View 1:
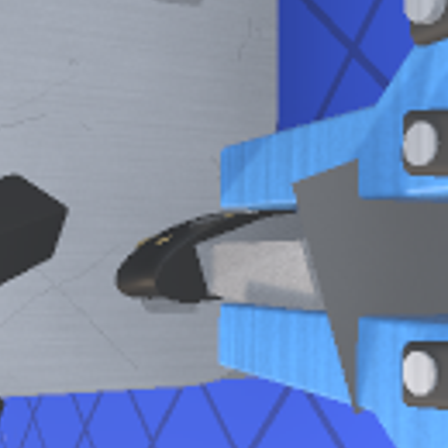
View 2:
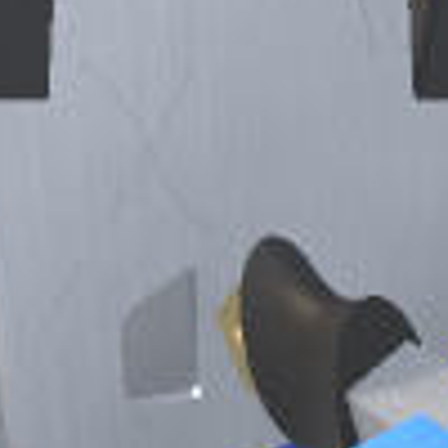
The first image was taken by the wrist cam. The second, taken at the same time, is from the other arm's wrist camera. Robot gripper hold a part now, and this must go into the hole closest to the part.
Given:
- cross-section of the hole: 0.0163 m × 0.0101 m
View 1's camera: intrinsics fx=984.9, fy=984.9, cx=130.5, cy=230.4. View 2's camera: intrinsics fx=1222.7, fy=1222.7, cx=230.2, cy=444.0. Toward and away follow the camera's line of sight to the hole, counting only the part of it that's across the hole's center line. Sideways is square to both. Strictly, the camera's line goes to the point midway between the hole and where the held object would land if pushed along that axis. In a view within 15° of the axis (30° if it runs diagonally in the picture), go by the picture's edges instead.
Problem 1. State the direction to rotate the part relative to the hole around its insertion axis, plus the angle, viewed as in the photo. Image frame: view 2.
clockwise, 19°
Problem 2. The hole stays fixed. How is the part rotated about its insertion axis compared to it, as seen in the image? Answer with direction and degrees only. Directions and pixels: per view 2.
counterclockwise 19 degrees
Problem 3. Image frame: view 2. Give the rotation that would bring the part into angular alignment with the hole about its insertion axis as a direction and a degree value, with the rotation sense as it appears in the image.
clockwise 19 deg
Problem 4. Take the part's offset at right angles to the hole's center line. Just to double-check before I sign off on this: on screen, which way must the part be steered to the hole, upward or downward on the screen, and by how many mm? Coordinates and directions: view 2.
Downward, 7.7 mm
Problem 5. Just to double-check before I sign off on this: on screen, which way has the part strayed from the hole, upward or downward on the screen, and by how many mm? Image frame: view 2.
Upward, 7.7 mm
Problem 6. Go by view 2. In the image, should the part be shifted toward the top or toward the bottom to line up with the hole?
Toward the bottom
